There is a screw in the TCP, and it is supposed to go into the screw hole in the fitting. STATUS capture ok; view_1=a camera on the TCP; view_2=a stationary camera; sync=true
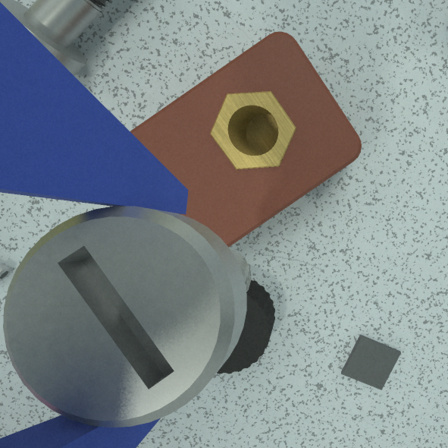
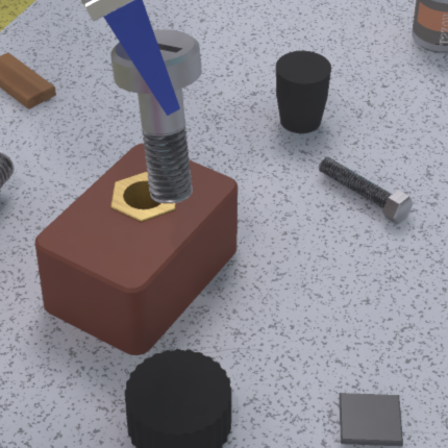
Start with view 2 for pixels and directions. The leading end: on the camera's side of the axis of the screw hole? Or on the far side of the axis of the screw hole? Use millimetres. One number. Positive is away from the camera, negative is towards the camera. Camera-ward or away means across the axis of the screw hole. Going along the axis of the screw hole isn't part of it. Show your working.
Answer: Leading end at [171, 193], screw hole at [144, 195]
Gap along the axis ≈ 37.1 mm
Pushed straight in, it lands at [173, 264]
Its miss has a component of 71.2 px towards the camera
Scale that way ≈ 1.76 px/mm
Offset = 71.2 / 1.76 = 40.5 mm
=> -40.5

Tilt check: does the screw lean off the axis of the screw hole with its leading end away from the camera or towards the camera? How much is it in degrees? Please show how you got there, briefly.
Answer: If it were straight, the screw would be seen about 48° from end-on
It's seen about 59° from end-on
Its rear end leans 59 - 48 = 11° away from the camera, so its leading end points towards the camera
=> Towards, 11 degrees
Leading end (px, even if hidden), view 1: [223, 276]
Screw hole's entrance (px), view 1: [253, 130]
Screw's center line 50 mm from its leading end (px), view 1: [144, 306]
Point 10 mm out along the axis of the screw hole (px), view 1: [248, 129]
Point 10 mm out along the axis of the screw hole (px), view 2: [143, 176]
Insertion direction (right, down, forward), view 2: [0.00, 0.76, 0.65]
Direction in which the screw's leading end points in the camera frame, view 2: [0.08, 0.87, 0.48]
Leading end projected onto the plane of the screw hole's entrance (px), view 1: [248, 245]
